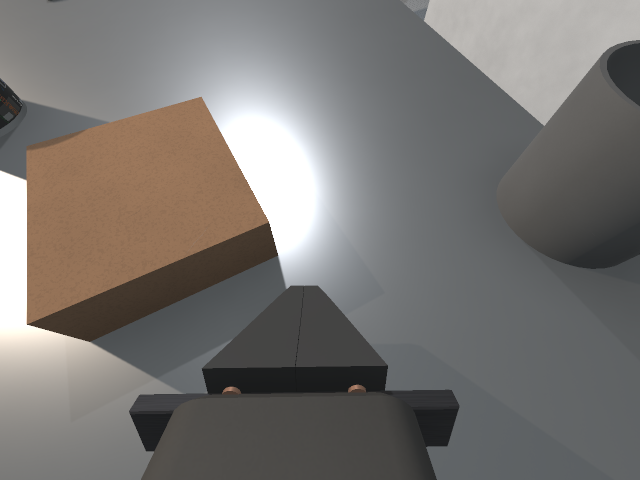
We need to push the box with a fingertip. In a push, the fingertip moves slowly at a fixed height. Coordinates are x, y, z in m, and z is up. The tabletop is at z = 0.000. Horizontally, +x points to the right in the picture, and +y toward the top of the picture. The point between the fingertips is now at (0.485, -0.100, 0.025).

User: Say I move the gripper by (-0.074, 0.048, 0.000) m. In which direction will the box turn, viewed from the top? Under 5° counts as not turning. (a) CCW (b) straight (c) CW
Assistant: b
